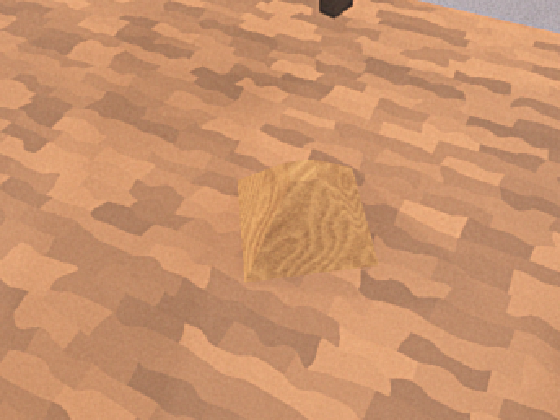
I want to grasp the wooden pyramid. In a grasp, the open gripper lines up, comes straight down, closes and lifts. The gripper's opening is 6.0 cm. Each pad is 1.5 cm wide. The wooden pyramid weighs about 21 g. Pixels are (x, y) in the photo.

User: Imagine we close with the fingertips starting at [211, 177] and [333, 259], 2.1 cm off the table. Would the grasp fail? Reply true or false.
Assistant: true
